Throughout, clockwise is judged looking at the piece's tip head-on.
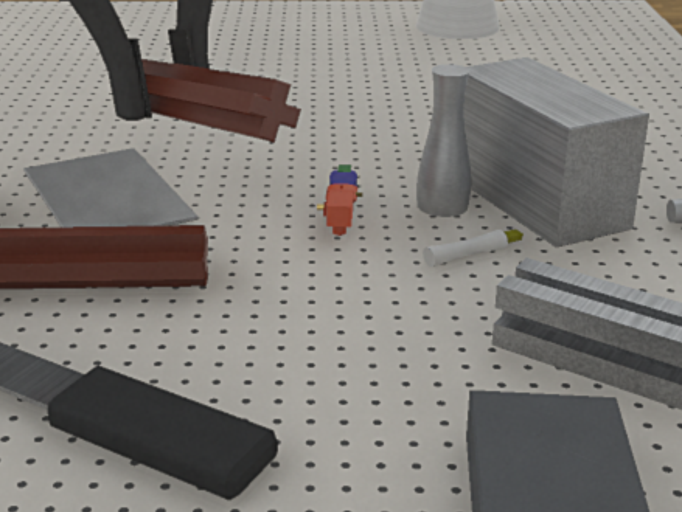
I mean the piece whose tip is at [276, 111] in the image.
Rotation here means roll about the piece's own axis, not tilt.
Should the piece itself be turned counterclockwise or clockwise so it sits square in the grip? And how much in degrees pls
Counterclockwise, 27.2°

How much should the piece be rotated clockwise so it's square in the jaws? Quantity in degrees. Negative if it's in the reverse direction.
-27.2
